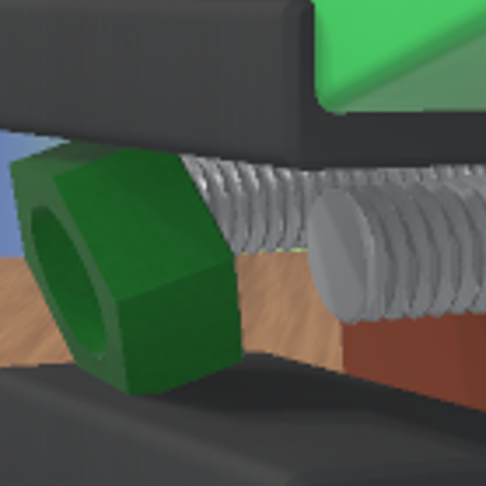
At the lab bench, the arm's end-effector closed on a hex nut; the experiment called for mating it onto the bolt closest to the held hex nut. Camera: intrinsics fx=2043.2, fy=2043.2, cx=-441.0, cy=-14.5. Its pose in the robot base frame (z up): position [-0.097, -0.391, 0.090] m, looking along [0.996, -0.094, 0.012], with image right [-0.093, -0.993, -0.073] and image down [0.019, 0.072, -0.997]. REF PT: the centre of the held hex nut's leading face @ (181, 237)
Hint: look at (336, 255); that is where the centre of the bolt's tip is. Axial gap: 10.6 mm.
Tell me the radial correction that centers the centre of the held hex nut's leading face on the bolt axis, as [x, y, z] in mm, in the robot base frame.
[3.9, 0.0, -2.4]

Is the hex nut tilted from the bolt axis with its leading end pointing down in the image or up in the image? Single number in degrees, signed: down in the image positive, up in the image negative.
-15

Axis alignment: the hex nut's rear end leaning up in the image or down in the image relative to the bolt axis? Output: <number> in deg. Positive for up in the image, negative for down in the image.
-15

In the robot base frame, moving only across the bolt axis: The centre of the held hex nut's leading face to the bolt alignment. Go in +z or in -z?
-z

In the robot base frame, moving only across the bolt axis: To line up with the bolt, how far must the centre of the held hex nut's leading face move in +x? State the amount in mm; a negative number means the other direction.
3.9

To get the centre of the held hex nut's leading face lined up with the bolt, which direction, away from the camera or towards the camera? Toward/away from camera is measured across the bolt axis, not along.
Away

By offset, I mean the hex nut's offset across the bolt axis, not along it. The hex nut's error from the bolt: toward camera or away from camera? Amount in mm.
Toward camera, 4.2 mm.

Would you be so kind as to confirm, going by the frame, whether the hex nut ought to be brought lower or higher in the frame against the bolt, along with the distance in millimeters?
Lower, 1.8 mm

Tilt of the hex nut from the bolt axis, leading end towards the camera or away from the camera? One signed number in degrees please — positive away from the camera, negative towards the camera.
-3

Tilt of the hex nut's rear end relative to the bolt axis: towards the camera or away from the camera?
Away

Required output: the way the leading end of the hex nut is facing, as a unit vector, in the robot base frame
[-0.02, -0.96, 0.27]
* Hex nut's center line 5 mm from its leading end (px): (97, 268)
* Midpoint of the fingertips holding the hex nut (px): (128, 242)
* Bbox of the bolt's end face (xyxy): [305, 188, 369, 323]
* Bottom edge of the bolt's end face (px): (345, 323)
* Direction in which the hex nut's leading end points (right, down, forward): [0.94, -0.34, 0.08]
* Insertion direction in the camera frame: [0.99, -0.07, 0.09]
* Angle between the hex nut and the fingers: 102 degrees
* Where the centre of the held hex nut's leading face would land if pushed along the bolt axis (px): (366, 221)
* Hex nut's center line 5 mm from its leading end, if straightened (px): (93, 244)
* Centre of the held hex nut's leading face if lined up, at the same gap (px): (157, 271)
